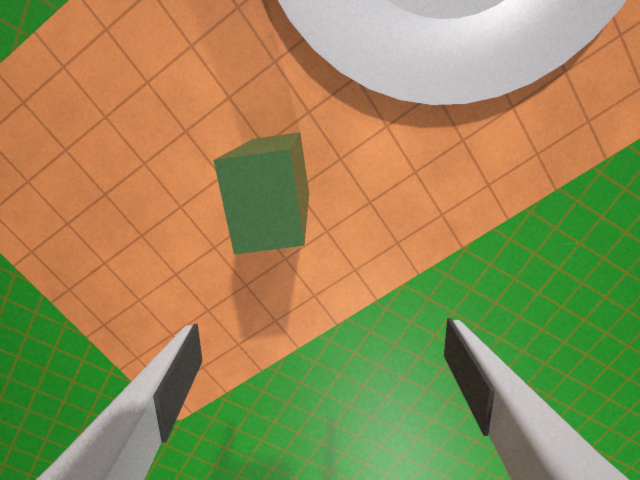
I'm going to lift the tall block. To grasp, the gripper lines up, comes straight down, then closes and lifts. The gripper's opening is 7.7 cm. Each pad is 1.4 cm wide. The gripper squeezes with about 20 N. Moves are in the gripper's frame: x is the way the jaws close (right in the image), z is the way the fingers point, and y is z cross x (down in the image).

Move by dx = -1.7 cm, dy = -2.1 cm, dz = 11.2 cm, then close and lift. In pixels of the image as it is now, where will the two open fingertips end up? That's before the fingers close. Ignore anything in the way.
(220, 199) and (357, 196)

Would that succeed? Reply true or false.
true

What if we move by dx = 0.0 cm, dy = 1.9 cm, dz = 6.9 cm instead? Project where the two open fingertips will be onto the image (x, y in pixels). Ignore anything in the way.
(243, 296) and (400, 293)

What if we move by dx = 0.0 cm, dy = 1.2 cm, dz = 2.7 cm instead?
(223, 329) and (421, 325)

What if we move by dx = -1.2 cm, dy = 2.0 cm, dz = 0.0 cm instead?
(172, 394) and (405, 389)

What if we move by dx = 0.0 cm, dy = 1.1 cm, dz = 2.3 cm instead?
(220, 333) and (424, 328)

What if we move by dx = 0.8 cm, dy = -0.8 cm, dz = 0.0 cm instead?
(222, 320) and (472, 315)

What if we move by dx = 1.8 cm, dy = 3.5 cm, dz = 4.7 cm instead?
(276, 350) and (446, 346)

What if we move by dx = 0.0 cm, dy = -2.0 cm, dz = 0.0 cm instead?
(192, 285) and (450, 279)

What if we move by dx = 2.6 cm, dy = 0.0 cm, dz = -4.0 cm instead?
(266, 441) and (615, 434)
